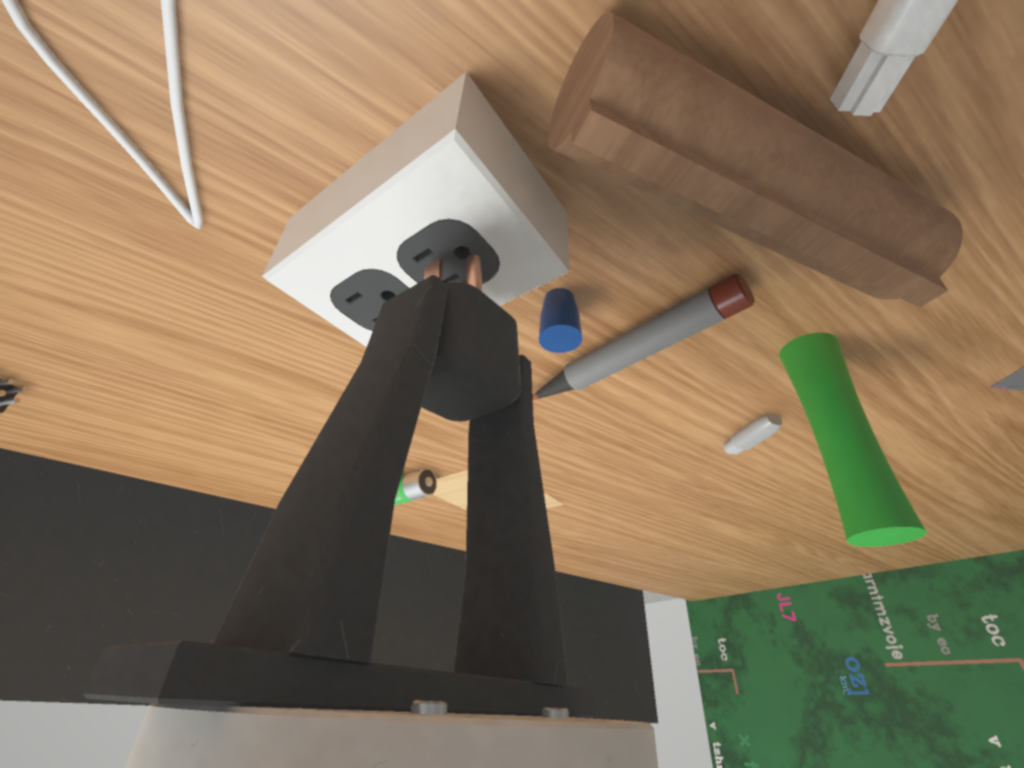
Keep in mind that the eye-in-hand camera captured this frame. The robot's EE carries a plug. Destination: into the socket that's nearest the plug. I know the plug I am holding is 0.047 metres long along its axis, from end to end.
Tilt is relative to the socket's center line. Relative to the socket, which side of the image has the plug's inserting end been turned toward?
Left

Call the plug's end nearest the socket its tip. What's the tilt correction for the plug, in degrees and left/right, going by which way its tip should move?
5° right

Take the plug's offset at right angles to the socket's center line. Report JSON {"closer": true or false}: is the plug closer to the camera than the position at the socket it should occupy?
{"closer": true}

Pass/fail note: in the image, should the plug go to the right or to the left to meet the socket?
To the left

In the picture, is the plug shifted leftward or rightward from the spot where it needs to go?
It's shifted rightward.

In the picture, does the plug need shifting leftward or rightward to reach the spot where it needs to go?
It needs shifting leftward.

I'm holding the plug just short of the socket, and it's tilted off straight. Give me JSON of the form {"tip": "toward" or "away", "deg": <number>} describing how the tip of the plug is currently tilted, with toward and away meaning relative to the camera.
{"tip": "toward", "deg": 4}

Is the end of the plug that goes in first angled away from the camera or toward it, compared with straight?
toward
